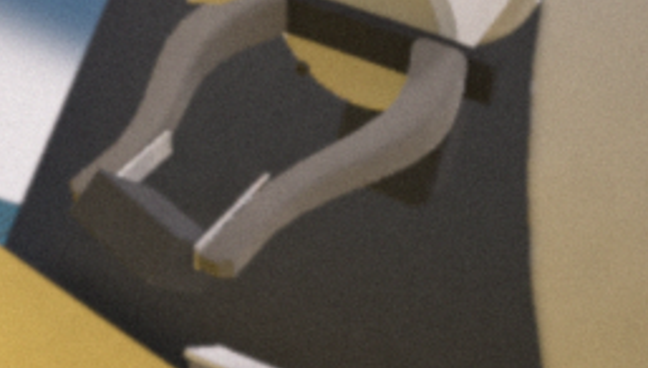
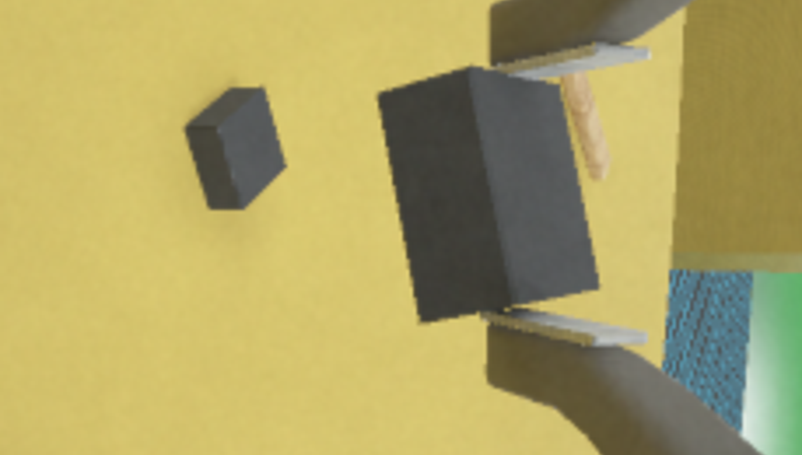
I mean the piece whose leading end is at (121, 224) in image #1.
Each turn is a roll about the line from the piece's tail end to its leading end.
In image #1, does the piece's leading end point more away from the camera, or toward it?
Toward
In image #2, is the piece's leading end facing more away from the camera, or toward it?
Away
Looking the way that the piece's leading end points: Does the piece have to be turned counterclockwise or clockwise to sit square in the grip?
Clockwise
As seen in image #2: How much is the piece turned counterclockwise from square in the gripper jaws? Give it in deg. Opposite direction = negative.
12
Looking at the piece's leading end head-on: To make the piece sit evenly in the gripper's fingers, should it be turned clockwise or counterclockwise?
Counterclockwise
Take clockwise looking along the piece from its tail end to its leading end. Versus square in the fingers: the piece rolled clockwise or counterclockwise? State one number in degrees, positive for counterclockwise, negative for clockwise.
12
